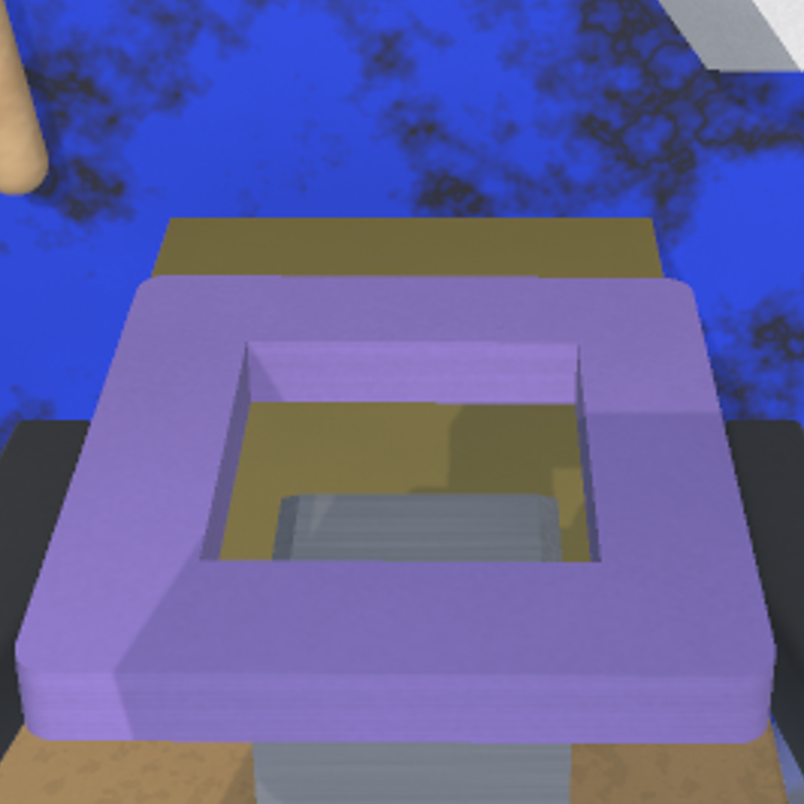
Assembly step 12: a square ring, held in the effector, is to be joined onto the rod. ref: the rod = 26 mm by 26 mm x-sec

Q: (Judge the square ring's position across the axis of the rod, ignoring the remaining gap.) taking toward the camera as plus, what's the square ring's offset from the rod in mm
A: -1.4 mm
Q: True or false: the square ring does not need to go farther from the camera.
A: True
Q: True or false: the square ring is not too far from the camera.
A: False
